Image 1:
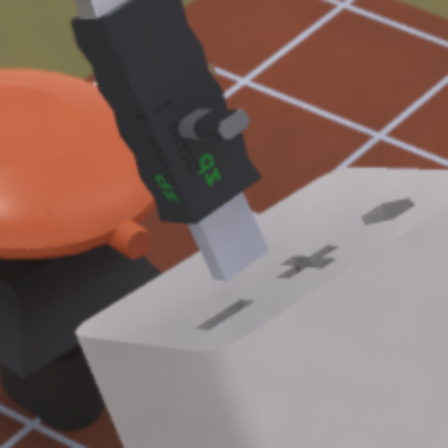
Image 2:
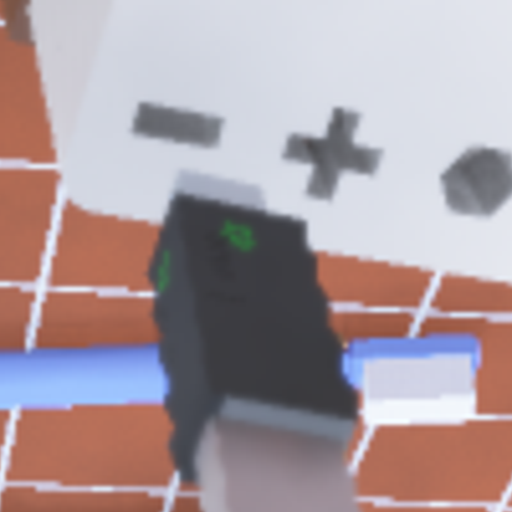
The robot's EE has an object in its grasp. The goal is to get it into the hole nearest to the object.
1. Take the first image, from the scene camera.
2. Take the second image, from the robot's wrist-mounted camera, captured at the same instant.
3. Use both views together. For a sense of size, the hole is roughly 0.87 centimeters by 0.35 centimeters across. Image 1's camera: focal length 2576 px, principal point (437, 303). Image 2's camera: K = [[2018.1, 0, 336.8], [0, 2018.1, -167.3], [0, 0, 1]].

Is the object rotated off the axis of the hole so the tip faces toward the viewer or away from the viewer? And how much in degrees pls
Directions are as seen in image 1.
Away, 2°
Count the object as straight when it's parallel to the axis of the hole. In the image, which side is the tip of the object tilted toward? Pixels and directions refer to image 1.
Right
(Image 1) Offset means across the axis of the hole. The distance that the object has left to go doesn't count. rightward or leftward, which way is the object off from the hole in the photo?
rightward
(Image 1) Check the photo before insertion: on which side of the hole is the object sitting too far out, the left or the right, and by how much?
The right, 4.7 mm
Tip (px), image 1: (241, 265)
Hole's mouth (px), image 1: (224, 314)
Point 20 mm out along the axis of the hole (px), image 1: (173, 186)
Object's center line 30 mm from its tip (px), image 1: (153, 74)
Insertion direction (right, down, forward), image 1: [0.32, 0.88, 0.34]
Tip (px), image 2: (214, 190)
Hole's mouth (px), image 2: (178, 125)
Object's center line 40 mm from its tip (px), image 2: (267, 442)
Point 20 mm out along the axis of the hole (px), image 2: (211, 231)
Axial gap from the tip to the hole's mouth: 6.0 mm
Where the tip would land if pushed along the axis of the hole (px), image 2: (204, 160)
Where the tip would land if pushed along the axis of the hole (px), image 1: (256, 303)
